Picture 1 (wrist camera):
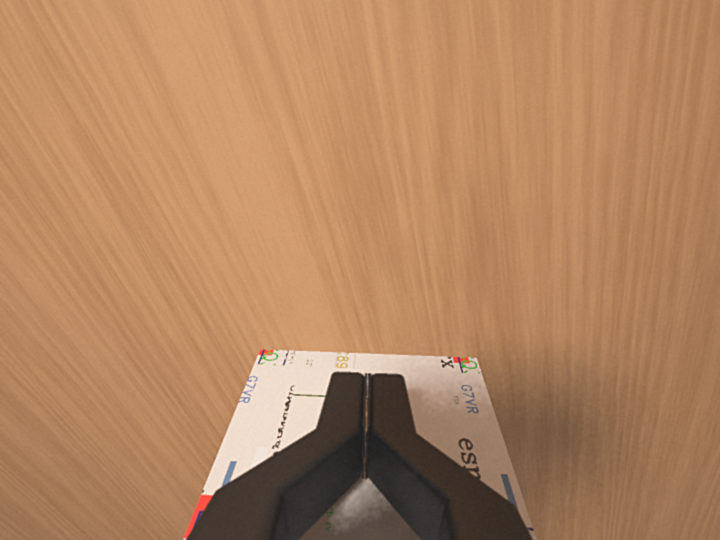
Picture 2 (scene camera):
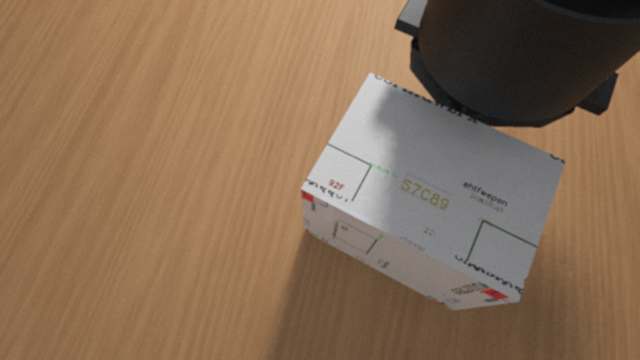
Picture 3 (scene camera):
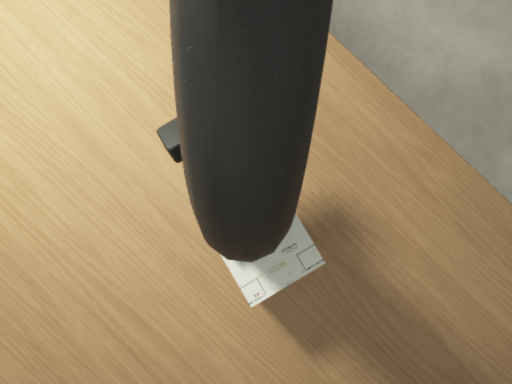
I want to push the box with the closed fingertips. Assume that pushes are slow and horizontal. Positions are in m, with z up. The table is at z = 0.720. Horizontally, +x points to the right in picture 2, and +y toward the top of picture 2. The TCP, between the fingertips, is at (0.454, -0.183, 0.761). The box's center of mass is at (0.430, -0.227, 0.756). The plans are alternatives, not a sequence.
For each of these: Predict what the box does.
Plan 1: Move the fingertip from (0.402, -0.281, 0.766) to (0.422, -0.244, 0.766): It slides along with almost no turn.
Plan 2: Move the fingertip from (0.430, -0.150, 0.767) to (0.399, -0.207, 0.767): It slides, and turns counterclockwise by about 30° (seen from above).
